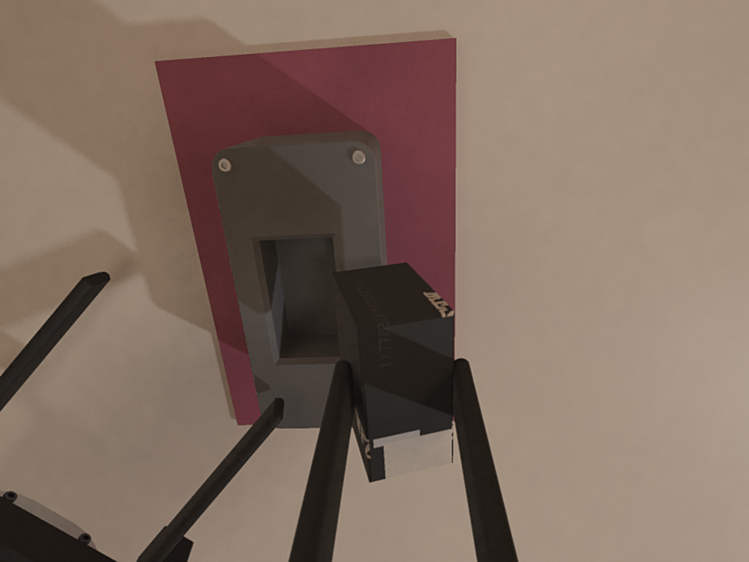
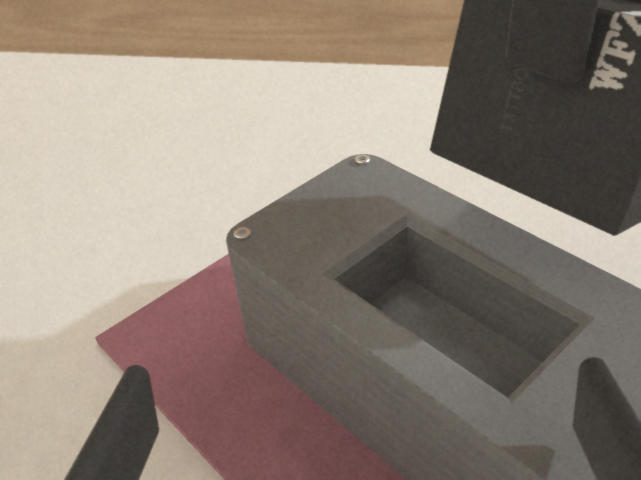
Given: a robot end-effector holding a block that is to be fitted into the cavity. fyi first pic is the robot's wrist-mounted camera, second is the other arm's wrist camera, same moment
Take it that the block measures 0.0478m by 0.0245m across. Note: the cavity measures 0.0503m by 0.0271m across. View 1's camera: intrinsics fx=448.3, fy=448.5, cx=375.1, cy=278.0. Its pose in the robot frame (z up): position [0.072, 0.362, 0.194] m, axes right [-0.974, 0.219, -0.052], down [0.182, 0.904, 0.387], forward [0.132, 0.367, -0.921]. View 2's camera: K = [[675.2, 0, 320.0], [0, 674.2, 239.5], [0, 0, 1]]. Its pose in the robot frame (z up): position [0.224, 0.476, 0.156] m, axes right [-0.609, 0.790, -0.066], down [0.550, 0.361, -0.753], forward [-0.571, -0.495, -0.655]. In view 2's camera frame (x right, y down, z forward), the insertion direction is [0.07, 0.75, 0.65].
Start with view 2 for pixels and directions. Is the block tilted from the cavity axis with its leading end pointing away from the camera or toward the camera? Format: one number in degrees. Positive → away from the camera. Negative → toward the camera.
-15

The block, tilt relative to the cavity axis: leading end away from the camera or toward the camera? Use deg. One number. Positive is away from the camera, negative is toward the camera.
-15

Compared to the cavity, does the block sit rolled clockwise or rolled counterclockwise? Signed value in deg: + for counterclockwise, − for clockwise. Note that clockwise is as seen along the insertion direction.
-1

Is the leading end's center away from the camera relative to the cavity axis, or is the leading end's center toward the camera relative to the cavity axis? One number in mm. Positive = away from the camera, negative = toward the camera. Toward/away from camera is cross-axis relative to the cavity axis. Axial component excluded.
22.4

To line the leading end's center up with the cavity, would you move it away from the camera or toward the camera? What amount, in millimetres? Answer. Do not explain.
Toward, 22.4 mm
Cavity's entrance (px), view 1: (303, 303)
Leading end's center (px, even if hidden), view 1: (373, 332)
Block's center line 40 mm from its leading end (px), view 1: (410, 402)
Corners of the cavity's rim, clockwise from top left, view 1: (257, 242), (331, 238), (344, 359), (278, 361)
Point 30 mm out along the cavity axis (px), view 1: (284, 345)
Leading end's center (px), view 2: (541, 181)
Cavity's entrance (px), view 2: (451, 294)
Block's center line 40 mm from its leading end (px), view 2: (599, 1)
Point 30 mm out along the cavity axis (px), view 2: (460, 191)
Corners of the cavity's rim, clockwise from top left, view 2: (333, 273), (407, 220), (581, 318), (508, 391)
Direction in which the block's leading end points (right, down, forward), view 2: [-0.14, 0.87, 0.47]
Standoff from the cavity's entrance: 18.7 mm
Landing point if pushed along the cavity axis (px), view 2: (530, 242)
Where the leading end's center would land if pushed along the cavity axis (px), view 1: (376, 308)
